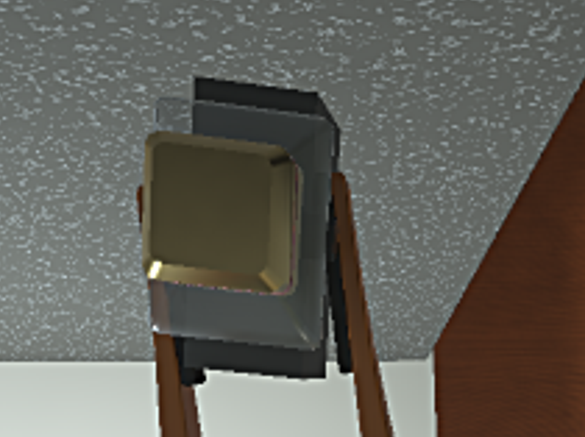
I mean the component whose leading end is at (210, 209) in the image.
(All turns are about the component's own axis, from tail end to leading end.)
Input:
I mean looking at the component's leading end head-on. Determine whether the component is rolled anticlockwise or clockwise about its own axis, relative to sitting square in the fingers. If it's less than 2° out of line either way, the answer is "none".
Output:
clockwise
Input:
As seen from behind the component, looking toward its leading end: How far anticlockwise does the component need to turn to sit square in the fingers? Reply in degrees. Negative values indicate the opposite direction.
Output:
-11
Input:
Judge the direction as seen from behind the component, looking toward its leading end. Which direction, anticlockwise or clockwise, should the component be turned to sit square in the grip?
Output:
clockwise
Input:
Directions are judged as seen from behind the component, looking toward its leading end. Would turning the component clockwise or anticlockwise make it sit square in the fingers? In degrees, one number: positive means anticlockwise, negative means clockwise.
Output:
-11
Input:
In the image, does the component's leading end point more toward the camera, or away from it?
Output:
toward
